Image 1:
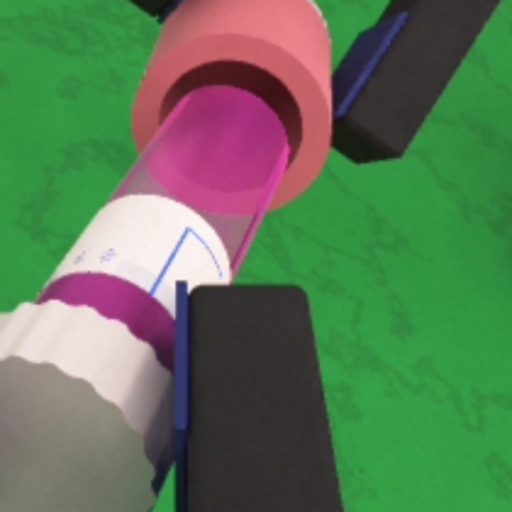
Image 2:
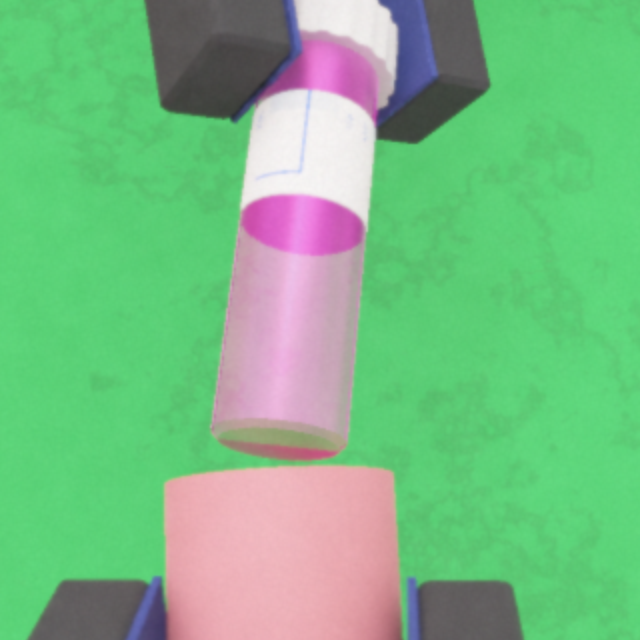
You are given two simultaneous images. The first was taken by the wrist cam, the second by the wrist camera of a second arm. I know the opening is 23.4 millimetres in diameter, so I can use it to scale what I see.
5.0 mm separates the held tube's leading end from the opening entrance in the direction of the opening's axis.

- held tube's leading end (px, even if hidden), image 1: [228, 139]
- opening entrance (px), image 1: [229, 127]
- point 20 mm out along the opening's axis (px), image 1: [218, 185]
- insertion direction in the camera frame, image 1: [0.16, -0.34, 0.93]
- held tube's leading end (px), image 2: [278, 445]
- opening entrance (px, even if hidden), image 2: [280, 480]
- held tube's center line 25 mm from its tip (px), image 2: [296, 286]
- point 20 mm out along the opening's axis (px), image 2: [275, 344]
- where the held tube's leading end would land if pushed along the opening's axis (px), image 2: [280, 480]
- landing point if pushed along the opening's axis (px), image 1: [230, 126]
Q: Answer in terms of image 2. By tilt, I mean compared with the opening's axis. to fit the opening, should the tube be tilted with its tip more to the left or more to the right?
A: right
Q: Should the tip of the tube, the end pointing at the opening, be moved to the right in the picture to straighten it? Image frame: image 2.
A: Yes
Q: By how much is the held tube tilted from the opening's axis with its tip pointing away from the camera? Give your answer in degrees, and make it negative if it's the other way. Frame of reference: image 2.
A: -7
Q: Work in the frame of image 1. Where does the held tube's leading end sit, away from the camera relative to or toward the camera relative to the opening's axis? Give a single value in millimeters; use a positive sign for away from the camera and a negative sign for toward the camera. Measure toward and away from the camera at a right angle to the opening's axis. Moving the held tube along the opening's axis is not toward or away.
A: -0.2
